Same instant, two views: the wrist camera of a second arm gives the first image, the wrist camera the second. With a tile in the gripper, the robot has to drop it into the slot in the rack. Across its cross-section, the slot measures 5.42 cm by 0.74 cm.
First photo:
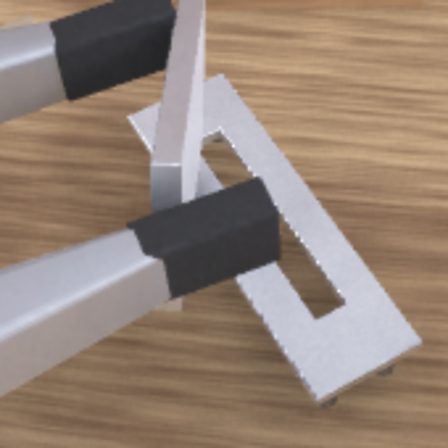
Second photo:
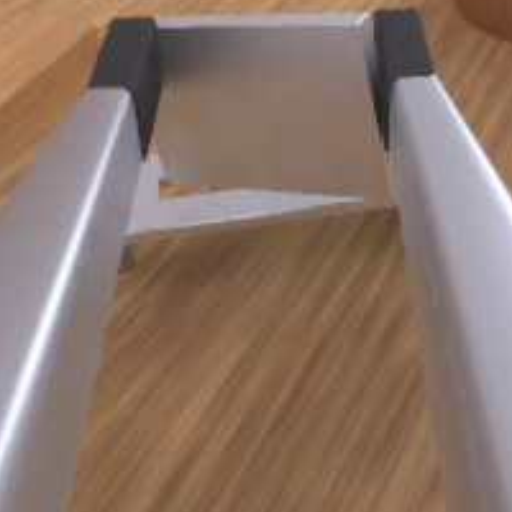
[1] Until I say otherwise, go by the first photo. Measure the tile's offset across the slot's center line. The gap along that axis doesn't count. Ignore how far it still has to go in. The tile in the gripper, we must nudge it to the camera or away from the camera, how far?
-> Away from the camera, 6.0 mm.
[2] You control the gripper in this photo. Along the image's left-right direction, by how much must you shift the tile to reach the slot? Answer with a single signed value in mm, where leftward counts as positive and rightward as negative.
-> -18.1 mm
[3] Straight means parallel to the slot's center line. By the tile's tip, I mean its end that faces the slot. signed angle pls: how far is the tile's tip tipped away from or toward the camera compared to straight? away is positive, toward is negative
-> -12°
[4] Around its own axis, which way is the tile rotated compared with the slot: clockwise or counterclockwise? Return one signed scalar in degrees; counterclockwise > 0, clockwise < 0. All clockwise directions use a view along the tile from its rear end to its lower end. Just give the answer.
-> -32
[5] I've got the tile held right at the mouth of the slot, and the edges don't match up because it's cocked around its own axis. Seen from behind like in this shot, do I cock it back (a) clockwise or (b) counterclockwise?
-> b
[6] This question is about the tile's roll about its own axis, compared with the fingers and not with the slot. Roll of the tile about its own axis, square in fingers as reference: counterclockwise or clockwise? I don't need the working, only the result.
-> Clockwise
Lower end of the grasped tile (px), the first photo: x=179, y=217
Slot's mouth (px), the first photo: x=265, y=219
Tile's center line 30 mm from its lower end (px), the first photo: x=179, y=102
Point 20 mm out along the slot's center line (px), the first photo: x=261, y=164
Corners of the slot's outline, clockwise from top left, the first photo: x=192, y=142, x=220, y=128, x=346, y=303, x=315, y=319
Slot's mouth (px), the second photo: x=276, y=172
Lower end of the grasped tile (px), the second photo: x=278, y=184
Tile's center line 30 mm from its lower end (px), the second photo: x=246, y=53
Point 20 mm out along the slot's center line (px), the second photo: x=273, y=103
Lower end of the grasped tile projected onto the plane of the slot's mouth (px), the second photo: x=280, y=232
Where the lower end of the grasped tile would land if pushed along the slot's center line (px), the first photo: x=185, y=252
